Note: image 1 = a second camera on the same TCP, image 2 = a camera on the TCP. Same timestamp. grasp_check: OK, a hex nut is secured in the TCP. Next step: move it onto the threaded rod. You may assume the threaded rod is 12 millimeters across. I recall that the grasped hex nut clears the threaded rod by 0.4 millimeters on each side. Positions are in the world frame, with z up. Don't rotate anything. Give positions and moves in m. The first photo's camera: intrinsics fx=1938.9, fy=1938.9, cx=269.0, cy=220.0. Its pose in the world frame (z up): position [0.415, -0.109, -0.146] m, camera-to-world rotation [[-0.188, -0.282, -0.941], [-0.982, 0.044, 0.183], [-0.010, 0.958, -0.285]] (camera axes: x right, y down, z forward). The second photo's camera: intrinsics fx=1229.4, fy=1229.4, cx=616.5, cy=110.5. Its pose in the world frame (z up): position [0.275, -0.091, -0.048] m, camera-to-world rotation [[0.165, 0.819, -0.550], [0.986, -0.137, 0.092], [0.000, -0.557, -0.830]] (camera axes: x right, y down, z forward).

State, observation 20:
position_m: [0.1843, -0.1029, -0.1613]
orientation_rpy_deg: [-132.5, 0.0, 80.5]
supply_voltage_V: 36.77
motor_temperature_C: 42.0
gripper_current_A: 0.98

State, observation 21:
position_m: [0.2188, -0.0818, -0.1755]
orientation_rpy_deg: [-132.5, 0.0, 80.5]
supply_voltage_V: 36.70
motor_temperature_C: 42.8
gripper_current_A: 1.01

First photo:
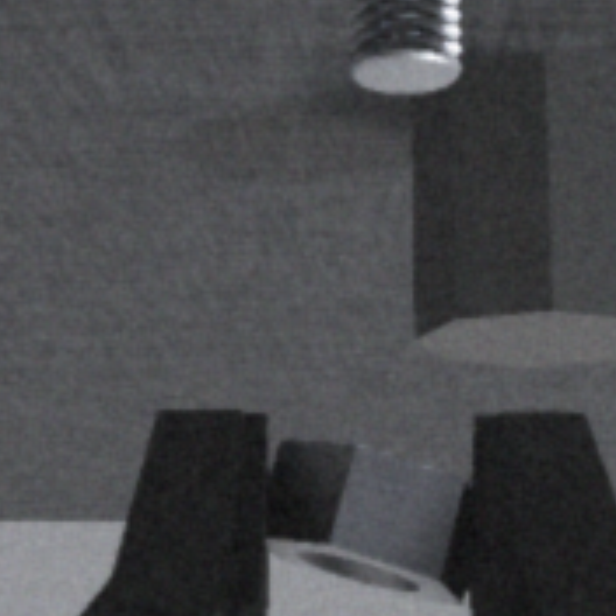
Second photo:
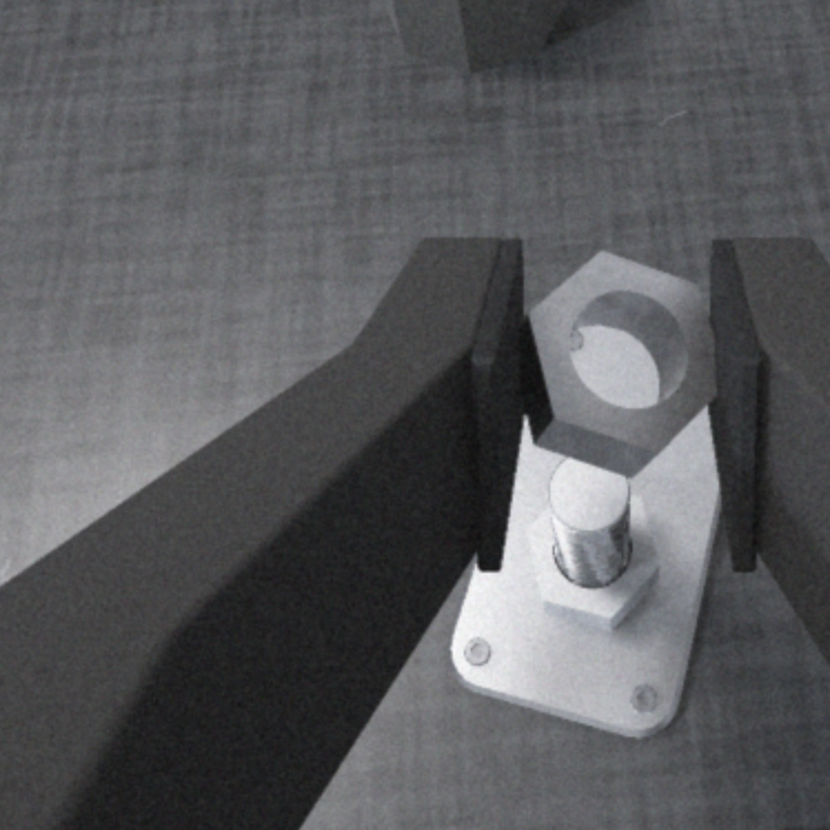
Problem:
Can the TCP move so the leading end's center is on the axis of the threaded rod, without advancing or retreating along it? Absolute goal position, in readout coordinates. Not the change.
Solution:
[0.2177, -0.0842, -0.1755]

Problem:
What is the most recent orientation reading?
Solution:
[-132.5, 0.0, 80.5]
